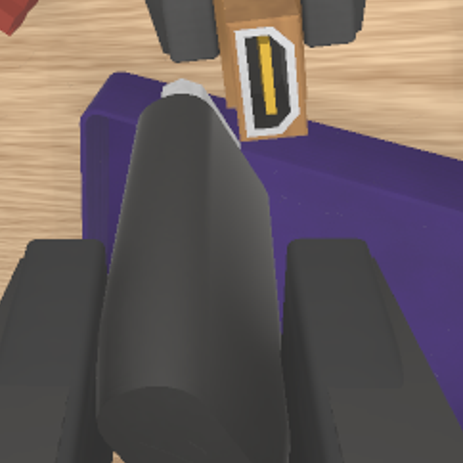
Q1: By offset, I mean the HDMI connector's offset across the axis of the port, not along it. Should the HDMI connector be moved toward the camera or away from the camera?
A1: toward the camera
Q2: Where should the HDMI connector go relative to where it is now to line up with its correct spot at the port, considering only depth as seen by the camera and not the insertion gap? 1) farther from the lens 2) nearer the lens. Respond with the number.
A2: 2
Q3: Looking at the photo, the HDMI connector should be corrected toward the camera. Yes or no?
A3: Yes
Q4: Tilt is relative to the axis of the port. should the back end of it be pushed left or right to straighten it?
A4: right
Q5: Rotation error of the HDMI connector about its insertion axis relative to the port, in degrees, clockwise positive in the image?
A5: -23
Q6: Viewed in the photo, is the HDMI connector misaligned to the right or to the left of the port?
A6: Left
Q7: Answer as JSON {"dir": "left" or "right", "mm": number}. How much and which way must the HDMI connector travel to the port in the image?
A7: {"dir": "right", "mm": 8.8}
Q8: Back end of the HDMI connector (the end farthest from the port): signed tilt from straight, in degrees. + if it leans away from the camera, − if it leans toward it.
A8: -2°
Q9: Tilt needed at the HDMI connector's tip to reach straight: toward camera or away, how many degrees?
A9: Toward, 2°
